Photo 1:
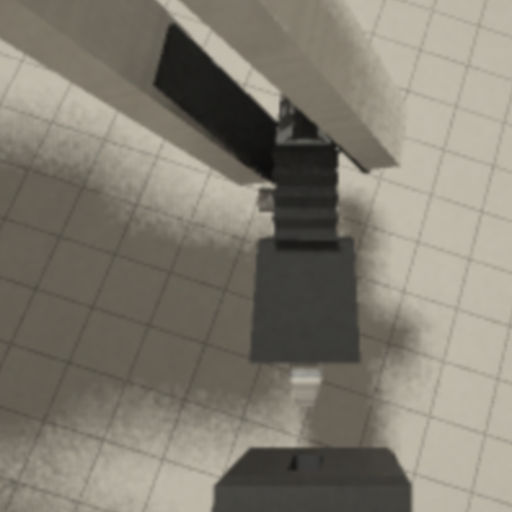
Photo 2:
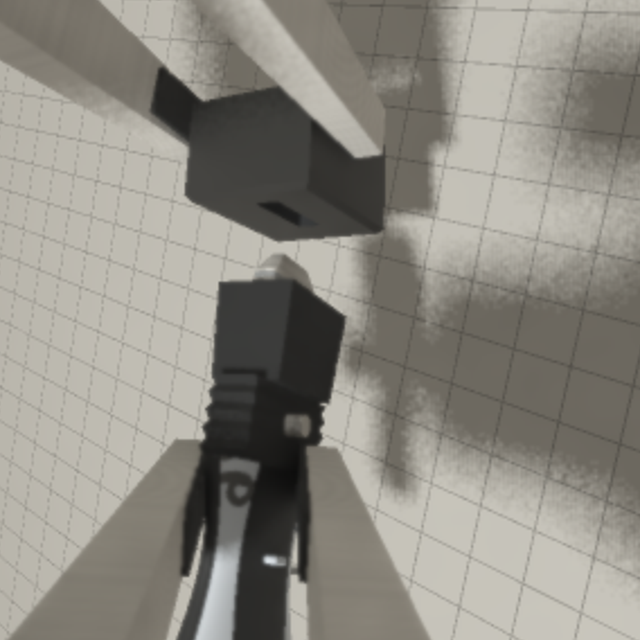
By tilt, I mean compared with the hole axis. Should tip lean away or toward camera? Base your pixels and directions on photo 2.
toward

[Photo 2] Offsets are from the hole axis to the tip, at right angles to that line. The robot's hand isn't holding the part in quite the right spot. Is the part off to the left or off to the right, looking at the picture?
It's off to the right.

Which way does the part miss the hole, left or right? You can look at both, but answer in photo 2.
right

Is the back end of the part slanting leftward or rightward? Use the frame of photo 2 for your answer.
It slants leftward.

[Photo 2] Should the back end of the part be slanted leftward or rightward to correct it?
It should be slanted rightward.

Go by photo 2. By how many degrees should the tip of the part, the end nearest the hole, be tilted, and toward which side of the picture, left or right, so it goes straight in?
5° to the left

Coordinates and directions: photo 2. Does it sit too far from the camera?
Yes.

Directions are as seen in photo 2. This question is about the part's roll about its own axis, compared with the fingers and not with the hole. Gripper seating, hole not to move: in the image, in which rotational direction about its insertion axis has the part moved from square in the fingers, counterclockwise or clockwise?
Counterclockwise
